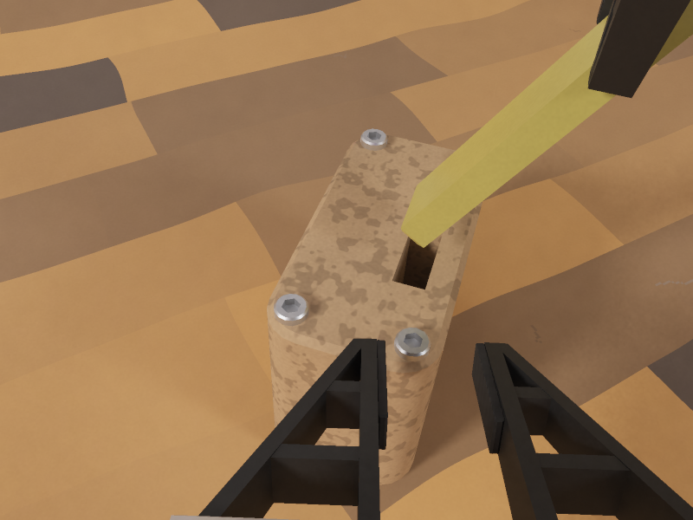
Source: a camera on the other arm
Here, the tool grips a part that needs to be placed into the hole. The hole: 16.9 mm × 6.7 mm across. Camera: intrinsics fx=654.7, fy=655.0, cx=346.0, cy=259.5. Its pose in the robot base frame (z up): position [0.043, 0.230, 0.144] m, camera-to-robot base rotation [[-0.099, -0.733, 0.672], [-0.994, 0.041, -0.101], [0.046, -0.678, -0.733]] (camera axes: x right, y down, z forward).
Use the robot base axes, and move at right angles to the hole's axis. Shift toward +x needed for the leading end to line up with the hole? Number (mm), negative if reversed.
-4
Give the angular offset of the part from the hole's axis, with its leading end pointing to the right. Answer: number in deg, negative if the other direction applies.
-34
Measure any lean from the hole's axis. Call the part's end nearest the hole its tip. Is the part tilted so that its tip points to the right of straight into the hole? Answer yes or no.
no
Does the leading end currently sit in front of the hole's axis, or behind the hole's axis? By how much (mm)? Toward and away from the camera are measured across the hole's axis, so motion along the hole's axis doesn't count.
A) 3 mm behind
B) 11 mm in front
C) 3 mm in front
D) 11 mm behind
A
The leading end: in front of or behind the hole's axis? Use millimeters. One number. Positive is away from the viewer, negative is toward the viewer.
3
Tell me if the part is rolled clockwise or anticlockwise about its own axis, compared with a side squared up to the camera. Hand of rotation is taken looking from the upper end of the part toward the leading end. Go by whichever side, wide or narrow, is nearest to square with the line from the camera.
Anticlockwise
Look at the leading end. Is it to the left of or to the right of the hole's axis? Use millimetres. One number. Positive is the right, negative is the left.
-2
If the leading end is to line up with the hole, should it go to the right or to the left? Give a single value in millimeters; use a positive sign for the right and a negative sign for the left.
2
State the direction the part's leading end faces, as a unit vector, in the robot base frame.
[0.09, 0.56, -0.83]
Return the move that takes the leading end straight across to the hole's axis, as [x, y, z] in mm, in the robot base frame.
[-3.8, -0.6, 0.0]
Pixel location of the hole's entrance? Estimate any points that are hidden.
x=418, y=255
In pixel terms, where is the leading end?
x=417, y=217
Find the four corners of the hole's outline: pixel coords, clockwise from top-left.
x=412, y=224, x=443, y=232, x=425, y=289, x=392, y=280
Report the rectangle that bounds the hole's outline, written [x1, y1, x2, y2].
[392, 224, 443, 289]
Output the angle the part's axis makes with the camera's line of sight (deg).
60°
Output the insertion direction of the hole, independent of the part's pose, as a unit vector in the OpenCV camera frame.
[-0.05, 0.68, 0.73]
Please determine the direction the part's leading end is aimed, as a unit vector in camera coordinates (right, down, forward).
[-0.60, 0.52, 0.61]
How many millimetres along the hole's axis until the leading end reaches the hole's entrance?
7 mm
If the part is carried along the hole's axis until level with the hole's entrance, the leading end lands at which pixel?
x=412, y=242
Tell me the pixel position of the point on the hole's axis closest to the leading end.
x=423, y=231
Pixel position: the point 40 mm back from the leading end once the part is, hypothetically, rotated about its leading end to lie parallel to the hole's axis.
x=449, y=29
